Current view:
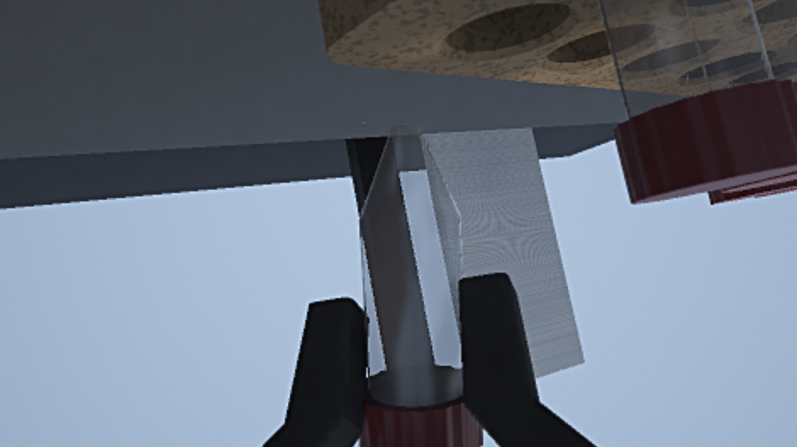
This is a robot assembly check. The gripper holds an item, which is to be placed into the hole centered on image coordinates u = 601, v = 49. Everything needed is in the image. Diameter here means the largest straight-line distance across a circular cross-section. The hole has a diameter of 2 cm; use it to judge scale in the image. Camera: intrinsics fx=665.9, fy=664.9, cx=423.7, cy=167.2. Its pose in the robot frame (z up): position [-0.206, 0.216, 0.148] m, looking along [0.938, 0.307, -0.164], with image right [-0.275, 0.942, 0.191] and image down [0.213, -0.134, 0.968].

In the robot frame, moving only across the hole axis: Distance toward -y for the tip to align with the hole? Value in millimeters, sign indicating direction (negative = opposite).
-39

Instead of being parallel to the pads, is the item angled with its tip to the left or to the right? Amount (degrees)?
Right, 9°

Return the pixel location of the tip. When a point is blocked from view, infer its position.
[404, 125]

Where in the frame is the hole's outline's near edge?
[606, 32]

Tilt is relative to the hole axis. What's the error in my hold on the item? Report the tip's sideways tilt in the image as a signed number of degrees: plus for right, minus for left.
10°

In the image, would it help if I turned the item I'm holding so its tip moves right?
No

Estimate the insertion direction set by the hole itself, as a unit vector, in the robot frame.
[0.00, 0.00, -1.00]

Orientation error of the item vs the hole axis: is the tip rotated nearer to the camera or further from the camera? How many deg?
Nearer, 11°

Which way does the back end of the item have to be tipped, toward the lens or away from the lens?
Toward the lens

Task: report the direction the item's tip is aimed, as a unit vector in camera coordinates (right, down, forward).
[-0.05, -1.00, -0.05]

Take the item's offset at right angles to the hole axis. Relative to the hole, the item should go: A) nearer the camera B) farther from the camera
B

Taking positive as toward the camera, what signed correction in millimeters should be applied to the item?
-14 mm

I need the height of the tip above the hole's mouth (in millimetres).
9 mm

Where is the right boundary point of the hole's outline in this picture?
[656, 36]

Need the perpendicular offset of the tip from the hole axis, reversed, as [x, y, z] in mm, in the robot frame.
[-3.4, 39.1, 0.0]

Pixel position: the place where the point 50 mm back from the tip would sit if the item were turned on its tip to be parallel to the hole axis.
[464, 429]

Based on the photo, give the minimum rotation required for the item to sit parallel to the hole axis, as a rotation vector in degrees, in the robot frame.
[-4, -14, 0]
